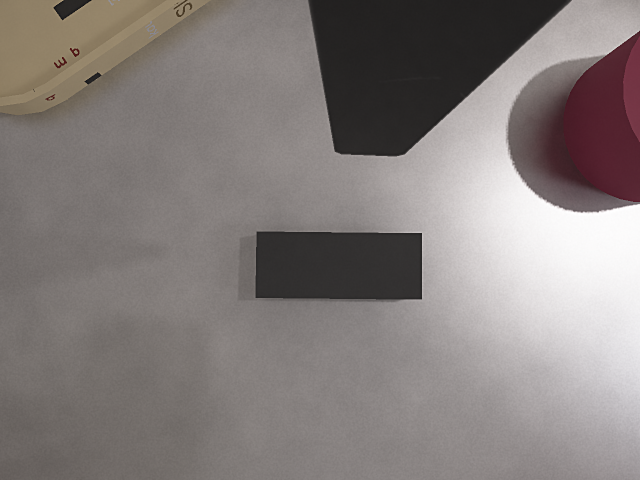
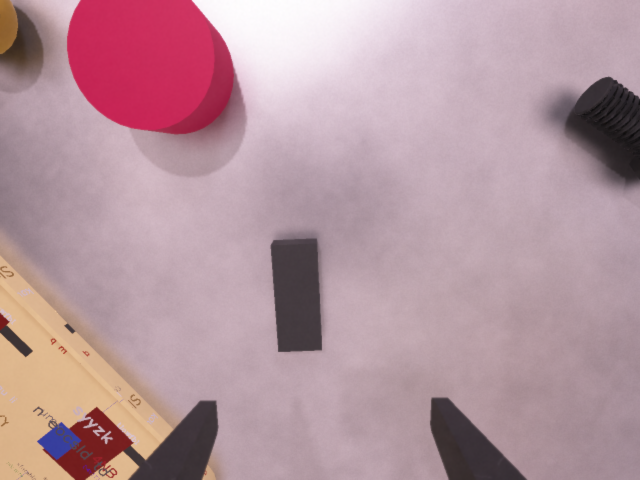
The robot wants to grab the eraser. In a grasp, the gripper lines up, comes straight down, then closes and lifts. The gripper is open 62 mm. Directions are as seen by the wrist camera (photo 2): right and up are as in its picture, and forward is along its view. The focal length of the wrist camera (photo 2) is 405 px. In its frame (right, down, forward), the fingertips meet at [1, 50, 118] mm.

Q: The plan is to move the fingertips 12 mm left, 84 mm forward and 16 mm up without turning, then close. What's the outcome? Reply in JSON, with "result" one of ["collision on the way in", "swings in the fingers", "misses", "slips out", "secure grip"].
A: {"result": "misses"}

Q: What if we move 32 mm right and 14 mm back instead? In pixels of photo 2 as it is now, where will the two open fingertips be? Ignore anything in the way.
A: [326, 436] and [567, 433]

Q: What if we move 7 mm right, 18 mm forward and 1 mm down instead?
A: [251, 393] and [436, 390]

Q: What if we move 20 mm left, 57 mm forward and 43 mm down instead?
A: [205, 455] and [348, 453]

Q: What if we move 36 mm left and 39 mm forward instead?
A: [149, 370] and [308, 368]

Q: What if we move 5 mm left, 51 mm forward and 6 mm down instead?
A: [237, 375] and [386, 373]

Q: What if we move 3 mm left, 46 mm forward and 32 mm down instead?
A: [239, 445] and [393, 444]
